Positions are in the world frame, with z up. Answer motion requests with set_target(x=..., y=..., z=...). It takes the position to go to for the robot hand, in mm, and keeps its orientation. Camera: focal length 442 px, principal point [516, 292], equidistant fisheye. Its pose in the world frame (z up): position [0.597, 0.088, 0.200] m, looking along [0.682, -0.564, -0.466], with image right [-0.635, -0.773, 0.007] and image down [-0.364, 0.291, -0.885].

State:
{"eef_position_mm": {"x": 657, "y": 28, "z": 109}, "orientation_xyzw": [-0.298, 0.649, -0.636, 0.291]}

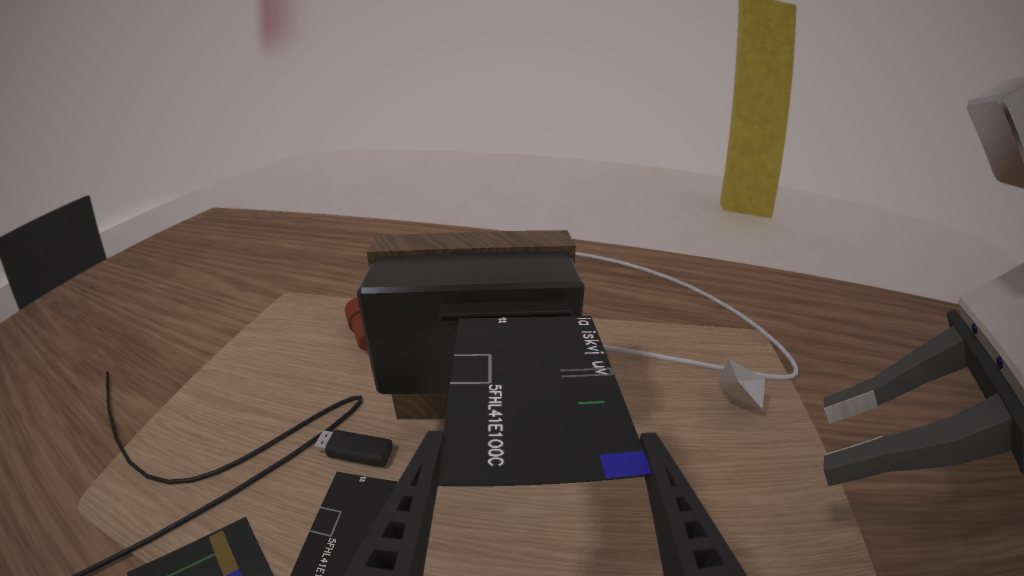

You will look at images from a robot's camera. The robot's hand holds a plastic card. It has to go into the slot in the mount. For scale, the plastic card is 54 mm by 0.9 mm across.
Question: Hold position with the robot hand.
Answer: set_target(x=657, y=28, z=109)
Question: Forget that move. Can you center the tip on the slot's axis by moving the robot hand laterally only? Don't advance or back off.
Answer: set_target(x=661, y=34, z=105)
